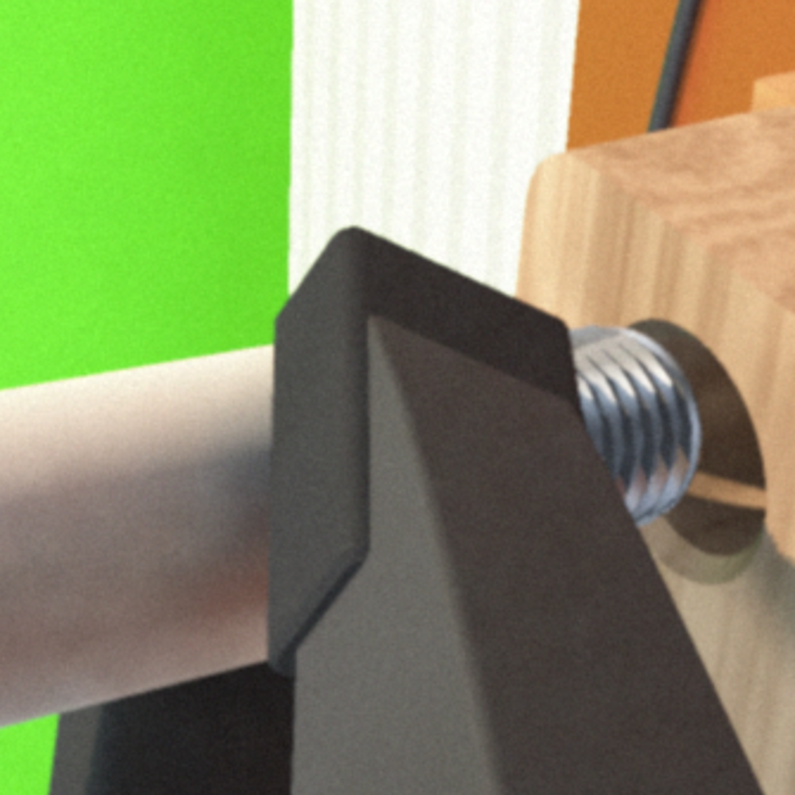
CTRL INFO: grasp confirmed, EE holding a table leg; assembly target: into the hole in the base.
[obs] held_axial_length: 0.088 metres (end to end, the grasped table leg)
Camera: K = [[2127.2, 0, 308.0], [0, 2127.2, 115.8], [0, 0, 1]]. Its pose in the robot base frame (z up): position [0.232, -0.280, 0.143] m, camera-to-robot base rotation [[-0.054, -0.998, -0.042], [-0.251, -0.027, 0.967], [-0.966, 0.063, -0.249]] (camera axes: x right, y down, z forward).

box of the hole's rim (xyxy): [610, 341, 751, 562]
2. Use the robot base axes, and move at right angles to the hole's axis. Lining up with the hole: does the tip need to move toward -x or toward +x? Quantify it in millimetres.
3 mm -x
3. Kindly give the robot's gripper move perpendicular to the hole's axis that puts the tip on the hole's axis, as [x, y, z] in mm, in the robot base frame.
[-2.5, -2.6, -0.8]
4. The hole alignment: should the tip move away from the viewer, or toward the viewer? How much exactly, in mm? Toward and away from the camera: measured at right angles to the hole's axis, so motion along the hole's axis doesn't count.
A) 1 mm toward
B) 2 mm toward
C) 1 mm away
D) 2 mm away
B
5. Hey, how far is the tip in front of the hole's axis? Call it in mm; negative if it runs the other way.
-2
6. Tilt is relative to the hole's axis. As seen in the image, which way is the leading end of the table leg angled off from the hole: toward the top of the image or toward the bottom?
bottom
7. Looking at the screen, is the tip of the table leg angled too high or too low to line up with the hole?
Too low
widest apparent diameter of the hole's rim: 229 px
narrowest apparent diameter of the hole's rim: 127 px
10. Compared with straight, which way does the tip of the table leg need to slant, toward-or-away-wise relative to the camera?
Toward the camera
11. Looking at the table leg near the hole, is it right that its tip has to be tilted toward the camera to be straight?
Yes
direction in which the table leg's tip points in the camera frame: [0.68, -0.02, 0.73]
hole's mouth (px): [677, 451]
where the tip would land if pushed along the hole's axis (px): [652, 415]
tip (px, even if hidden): [620, 424]
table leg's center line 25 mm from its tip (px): [415, 467]
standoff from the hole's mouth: 3 mm
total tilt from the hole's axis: 22°
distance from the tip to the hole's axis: 4 mm
